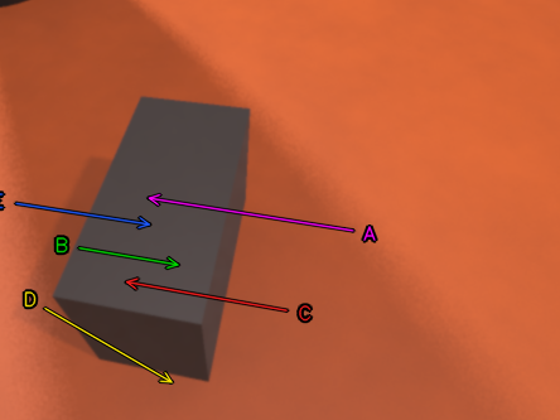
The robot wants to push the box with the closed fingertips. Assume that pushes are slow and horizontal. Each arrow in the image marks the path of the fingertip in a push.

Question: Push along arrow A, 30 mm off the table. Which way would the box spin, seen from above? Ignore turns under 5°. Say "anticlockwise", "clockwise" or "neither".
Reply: anticlockwise
